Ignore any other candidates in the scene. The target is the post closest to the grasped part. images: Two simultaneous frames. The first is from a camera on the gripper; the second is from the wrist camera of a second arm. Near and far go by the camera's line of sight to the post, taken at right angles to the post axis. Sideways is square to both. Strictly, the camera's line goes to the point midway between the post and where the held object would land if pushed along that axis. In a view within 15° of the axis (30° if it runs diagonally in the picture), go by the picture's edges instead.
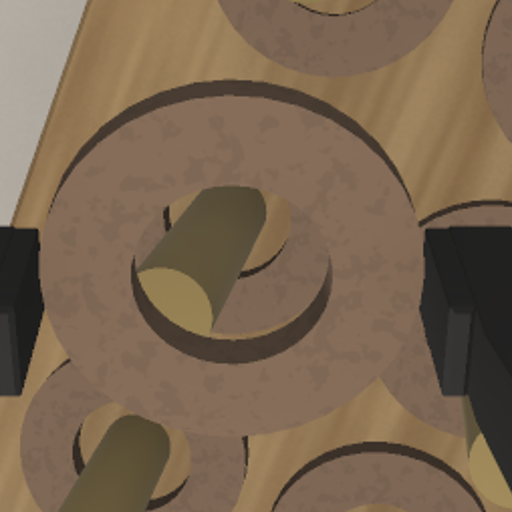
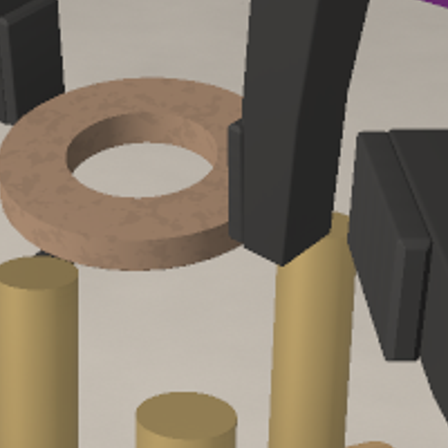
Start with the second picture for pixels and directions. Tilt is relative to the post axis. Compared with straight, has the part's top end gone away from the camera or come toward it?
Toward
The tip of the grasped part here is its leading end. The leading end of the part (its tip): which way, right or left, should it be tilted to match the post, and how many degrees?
Left, 4°
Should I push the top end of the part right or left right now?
Right
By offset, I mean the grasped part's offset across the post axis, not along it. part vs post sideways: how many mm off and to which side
14.0 mm, right
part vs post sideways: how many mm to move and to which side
14.0 mm, left
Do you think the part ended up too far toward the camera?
No
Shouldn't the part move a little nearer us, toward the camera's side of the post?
Yes
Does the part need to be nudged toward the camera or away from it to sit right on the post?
Toward it
